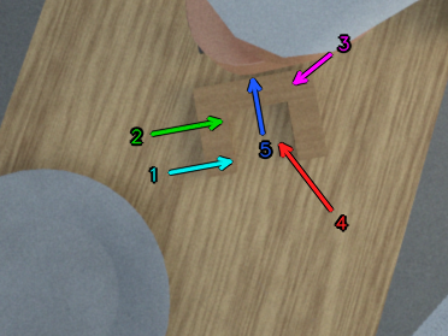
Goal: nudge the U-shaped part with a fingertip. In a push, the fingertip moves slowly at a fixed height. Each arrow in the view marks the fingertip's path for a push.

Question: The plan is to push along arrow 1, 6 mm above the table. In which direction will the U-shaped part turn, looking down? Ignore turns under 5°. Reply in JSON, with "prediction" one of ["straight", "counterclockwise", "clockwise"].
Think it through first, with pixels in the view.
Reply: The push goes from (170, 172) to (229, 161).
In the view, it goes mostly right.
The center of mass is at (258, 114).
The push's line passes below the center of mass.
Pushing right, below the center of mass, turns it counterclockwise.
Answer: {"prediction": "counterclockwise"}
